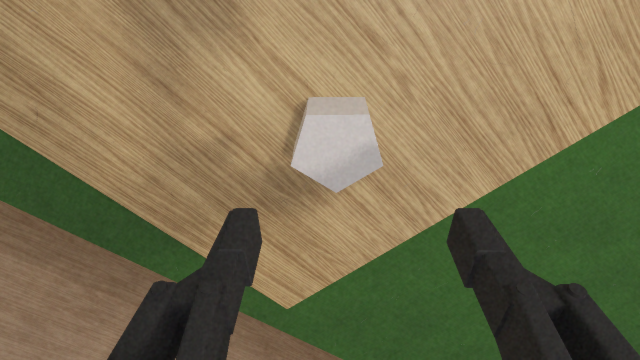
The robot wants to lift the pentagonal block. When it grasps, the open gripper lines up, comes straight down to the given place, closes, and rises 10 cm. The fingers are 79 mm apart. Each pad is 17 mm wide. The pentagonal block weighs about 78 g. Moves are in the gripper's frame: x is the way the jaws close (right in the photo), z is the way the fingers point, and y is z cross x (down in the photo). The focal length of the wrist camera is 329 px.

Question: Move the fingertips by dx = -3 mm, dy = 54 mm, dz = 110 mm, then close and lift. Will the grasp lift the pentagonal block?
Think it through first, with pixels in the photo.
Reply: Open fingertips: (288, 182) and (389, 181)
Their height above the table: 14 mm
Way in: clear.
The fingers overlap it by 17 mm from their tips.
They meet a corner or a slope.
That's too steep for friction to hold.
Answer: No

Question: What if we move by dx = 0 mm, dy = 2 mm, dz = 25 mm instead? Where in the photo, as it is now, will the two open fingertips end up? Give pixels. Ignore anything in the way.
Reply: (269, 193) and (433, 193)

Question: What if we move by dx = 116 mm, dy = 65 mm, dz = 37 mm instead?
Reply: (471, 264) and (603, 264)

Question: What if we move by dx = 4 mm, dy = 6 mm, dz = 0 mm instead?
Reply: (271, 236) and (456, 237)

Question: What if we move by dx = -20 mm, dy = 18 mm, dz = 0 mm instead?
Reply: (221, 255) and (397, 256)

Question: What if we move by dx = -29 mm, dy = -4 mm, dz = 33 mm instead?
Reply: (211, 174) and (371, 174)

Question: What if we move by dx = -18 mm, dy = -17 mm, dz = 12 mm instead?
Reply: (216, 177) and (405, 177)

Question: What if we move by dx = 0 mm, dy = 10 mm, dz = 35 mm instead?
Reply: (274, 195) and (425, 194)

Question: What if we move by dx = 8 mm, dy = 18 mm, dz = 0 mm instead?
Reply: (283, 256) and (460, 257)
